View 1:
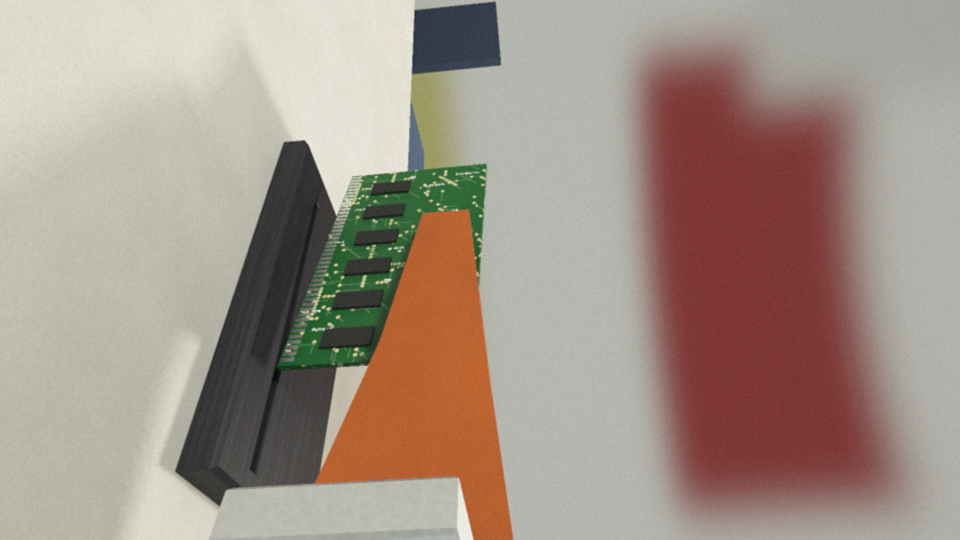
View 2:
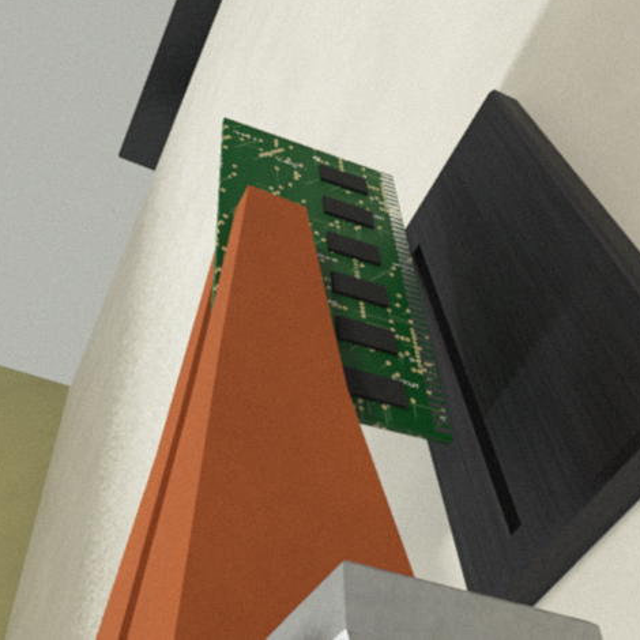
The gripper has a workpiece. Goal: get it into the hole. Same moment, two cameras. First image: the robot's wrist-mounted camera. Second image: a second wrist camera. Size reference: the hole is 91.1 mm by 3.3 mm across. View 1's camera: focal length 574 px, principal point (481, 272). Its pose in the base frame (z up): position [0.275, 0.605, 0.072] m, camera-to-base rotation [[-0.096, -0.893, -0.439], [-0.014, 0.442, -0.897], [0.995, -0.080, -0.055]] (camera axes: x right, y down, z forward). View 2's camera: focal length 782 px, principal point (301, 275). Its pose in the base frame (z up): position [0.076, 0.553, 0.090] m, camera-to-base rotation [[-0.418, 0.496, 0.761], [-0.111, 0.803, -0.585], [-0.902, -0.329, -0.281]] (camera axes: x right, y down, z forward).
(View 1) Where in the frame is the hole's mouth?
(291, 312)
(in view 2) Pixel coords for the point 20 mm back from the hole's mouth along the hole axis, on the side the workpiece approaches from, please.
(371, 327)
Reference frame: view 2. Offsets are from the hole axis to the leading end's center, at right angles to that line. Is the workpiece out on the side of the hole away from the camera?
Yes
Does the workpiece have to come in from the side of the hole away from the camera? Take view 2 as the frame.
Yes
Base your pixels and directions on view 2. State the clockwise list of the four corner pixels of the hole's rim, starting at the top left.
(418, 243), (518, 520), (507, 532), (412, 253)
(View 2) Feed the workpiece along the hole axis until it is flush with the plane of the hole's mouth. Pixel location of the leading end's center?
(434, 293)
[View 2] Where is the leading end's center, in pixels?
(416, 286)
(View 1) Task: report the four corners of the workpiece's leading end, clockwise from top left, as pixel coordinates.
(350, 179), (352, 183), (281, 363), (279, 359)
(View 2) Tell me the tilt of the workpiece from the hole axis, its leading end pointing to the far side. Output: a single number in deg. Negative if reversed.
+1
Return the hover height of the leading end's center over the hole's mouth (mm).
5
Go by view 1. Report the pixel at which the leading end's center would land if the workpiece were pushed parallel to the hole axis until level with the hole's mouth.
(306, 256)
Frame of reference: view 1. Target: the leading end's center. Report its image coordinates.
(322, 255)
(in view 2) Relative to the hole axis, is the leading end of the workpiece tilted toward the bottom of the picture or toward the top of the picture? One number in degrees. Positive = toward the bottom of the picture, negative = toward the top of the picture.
-3
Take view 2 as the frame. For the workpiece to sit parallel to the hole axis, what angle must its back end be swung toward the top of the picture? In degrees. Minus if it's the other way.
+3
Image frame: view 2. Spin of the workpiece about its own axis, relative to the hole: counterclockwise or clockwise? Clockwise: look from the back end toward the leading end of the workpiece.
Clockwise
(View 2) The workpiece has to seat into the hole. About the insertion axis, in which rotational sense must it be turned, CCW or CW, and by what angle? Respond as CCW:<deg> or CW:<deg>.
CCW:8
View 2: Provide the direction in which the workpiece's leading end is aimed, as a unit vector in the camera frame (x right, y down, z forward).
[0.92, 0.27, 0.30]
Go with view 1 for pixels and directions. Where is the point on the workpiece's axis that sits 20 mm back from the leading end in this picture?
(385, 250)
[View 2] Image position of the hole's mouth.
(453, 356)
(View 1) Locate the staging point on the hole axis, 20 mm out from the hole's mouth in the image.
(361, 307)
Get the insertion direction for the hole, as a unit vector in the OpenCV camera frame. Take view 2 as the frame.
[0.90, 0.33, 0.28]
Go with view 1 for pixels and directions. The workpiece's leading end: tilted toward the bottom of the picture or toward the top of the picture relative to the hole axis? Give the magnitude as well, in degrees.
0 degrees
